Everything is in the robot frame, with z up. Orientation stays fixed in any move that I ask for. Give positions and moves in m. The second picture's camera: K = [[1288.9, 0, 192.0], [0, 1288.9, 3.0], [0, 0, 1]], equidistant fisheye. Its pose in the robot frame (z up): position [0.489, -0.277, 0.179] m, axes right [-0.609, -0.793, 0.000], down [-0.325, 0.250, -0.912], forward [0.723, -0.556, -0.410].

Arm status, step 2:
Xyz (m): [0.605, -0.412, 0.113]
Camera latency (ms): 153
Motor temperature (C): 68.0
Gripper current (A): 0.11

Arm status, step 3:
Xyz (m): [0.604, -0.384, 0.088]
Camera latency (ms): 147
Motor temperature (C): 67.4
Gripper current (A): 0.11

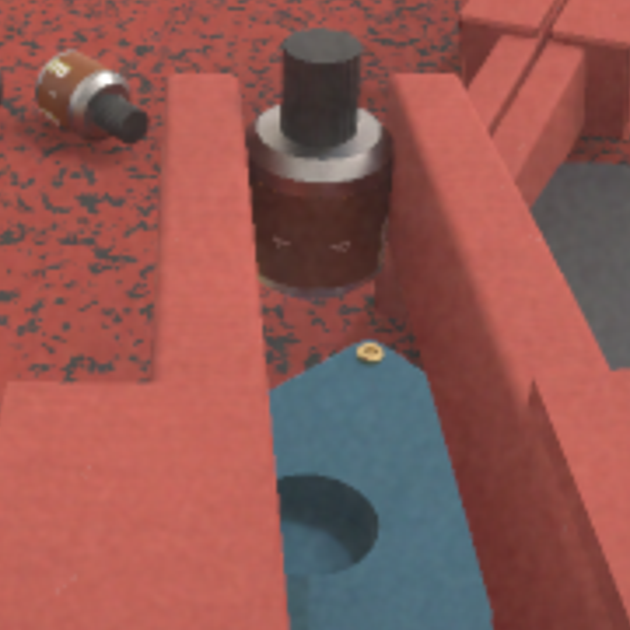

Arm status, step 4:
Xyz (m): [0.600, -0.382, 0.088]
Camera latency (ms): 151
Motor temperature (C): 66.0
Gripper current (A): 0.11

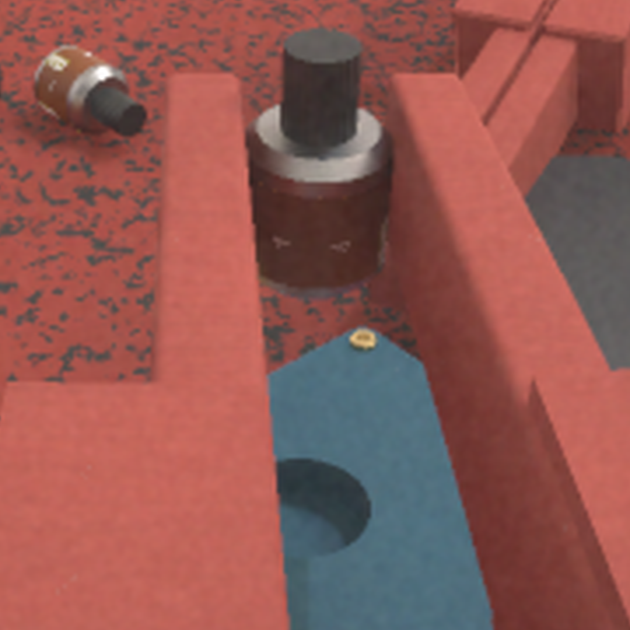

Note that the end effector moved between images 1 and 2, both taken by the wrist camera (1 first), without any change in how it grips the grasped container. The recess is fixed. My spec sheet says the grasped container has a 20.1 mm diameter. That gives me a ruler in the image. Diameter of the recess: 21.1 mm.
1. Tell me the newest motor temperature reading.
66.0 C

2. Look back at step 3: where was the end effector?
[0.604, -0.384, 0.088]

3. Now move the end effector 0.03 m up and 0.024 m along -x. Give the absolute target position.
[0.576, -0.382, 0.118]
